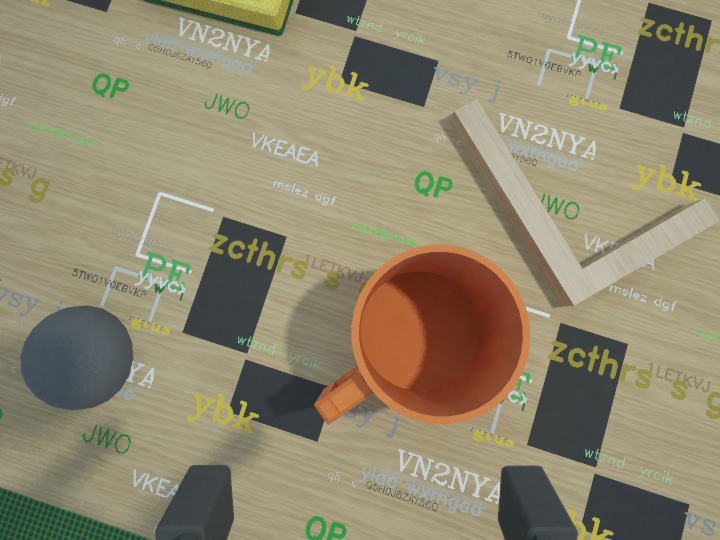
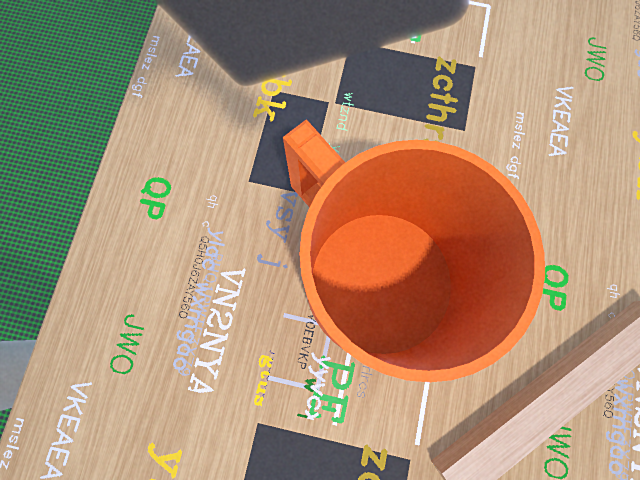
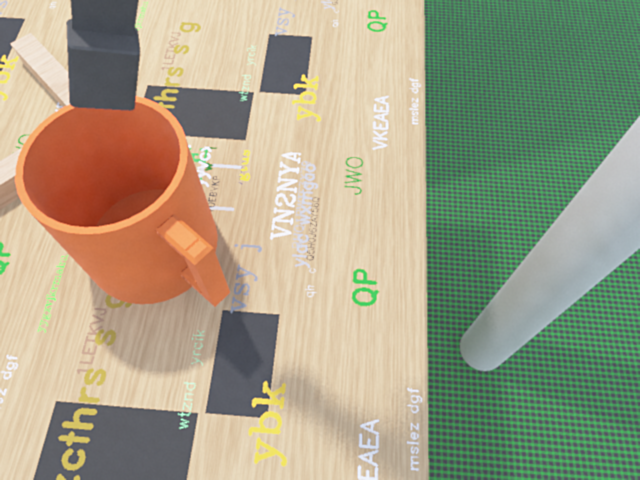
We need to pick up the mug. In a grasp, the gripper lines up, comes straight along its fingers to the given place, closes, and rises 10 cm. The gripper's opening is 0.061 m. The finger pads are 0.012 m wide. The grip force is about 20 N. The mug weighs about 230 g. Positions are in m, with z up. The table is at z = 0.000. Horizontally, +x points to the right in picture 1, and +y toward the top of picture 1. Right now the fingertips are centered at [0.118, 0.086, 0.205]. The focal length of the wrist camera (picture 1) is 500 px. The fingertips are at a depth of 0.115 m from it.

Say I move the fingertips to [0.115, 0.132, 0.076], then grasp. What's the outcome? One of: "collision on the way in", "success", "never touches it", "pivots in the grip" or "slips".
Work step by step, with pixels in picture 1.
Open fingertips: [297, 309] and [420, 309]
Their height above the table: 0.076 m
Way in: clear.
The fingers overlap it by 0.019 m from their tips.
Width at the pads: 0.007 m
Once gripped, the pads press on it about 10° from head-on.
Weight: about 230 g
Center of mass: [418, 337]
The pads can hold that.
Answer: success
